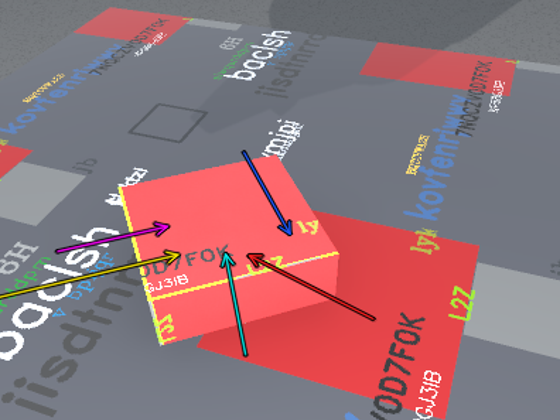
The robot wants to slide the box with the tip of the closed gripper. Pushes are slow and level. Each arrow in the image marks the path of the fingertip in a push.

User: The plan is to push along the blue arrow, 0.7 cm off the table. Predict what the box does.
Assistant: It slides, and turns clockwise by about 40° (seen from above).

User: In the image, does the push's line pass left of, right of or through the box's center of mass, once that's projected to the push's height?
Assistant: Right of it

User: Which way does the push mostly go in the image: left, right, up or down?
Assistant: down
